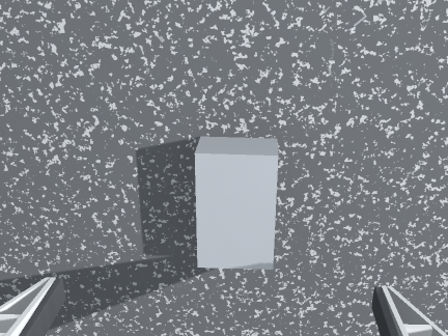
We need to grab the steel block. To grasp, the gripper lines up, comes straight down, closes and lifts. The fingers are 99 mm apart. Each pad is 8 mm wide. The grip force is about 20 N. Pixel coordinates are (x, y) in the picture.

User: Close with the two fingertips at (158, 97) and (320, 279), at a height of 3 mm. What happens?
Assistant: It's held firmly, and lifts cleanly.
